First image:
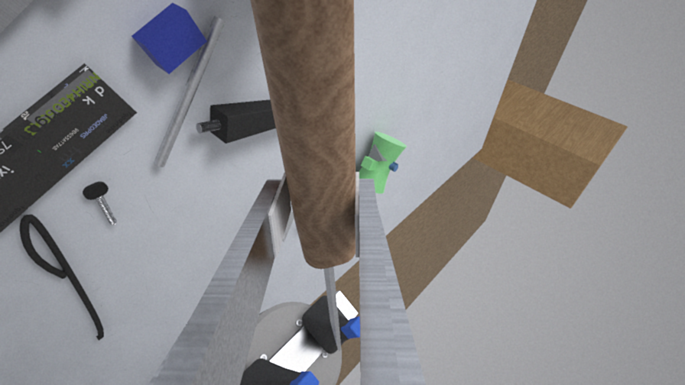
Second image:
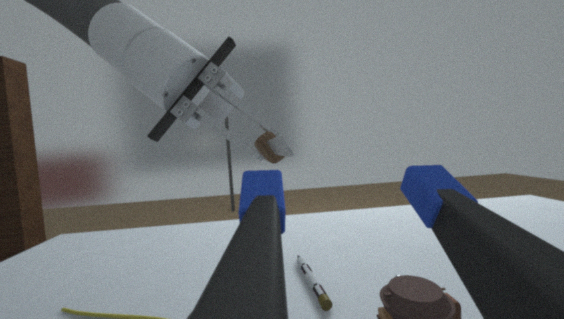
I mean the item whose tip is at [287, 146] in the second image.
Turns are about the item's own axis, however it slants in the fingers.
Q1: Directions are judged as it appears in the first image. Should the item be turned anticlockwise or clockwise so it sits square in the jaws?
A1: Clockwise
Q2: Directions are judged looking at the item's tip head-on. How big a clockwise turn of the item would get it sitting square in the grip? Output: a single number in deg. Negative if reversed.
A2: -17
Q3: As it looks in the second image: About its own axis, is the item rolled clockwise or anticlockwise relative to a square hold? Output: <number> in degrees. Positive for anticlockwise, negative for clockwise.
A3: -17
